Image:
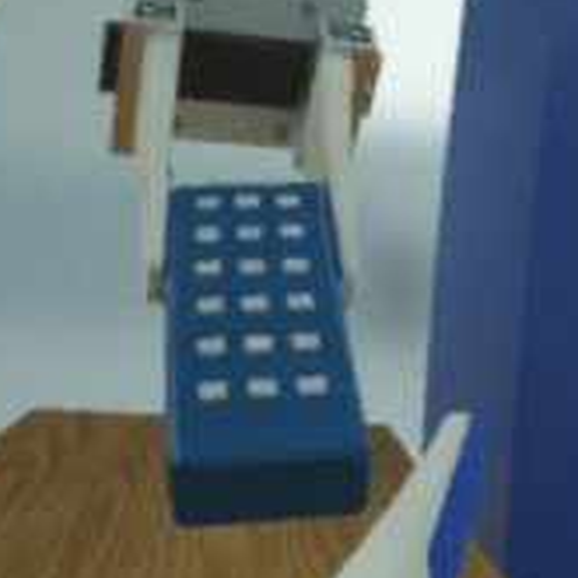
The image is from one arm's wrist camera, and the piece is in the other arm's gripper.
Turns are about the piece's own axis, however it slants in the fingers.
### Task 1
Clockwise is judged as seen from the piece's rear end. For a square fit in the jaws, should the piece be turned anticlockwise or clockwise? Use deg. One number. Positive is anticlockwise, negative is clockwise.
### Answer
+7

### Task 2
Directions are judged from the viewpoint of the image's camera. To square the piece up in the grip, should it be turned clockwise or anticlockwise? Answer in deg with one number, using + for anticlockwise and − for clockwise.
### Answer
-7
